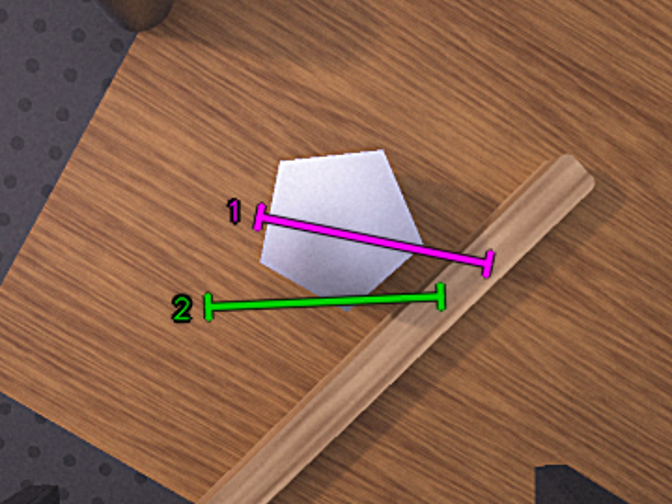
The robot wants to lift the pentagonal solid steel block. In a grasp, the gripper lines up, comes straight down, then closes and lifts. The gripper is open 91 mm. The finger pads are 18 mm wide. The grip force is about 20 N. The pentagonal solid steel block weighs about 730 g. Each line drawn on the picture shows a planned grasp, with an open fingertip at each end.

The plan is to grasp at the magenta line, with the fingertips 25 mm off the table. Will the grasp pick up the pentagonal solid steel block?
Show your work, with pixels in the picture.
Open fingertips: [259, 216] and [488, 264]
Way in: clear.
The fingers overlap it by 15 mm from their tips.
Width at the pads: 55 mm
Once gripped, the pads press on it head-on.
Weight: about 730 g
Center of mass: [336, 228], 2 mm horizontally from the middle of where it's gripped
The pads can hold that.
Answer: Yes.
